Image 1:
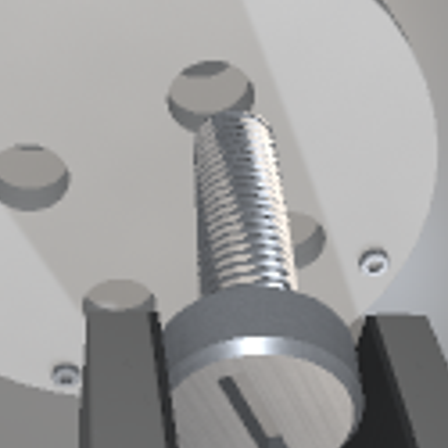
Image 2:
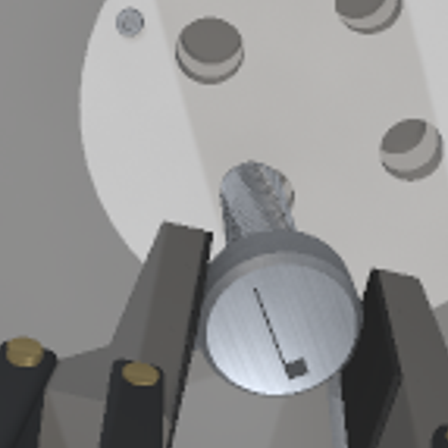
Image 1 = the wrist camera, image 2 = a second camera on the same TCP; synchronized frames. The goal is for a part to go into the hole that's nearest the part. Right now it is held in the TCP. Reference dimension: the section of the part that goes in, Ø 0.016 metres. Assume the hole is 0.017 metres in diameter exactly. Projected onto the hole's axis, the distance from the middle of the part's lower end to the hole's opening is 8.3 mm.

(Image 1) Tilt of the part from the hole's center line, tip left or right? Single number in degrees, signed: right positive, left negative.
3
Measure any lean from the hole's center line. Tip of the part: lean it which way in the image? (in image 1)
Left
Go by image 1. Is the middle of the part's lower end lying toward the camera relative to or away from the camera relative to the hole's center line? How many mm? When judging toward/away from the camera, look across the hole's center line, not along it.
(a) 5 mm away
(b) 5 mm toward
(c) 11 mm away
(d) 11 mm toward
a
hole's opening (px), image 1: [211, 98]
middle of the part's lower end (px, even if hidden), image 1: [234, 142]
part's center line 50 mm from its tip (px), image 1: [251, 326]
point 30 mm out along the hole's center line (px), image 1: [229, 192]
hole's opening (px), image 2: [261, 197]
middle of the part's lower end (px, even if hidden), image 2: [250, 190]
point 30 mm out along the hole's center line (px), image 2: [266, 245]
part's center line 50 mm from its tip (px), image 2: [271, 283]
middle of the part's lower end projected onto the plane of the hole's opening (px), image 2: [250, 178]
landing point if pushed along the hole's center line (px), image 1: [228, 119]
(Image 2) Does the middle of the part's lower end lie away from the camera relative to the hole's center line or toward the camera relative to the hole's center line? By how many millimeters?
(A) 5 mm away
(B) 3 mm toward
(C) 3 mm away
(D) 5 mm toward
D
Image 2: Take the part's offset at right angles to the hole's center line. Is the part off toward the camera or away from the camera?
toward the camera
